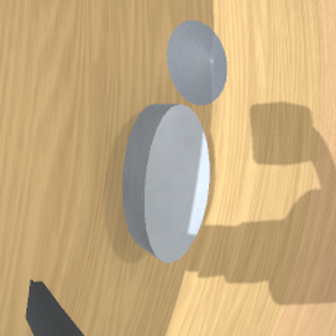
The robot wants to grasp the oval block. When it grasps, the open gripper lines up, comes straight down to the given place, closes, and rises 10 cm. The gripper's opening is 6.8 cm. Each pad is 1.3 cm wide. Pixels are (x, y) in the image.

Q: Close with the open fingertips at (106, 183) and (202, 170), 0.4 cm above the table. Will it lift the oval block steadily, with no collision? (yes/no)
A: yes
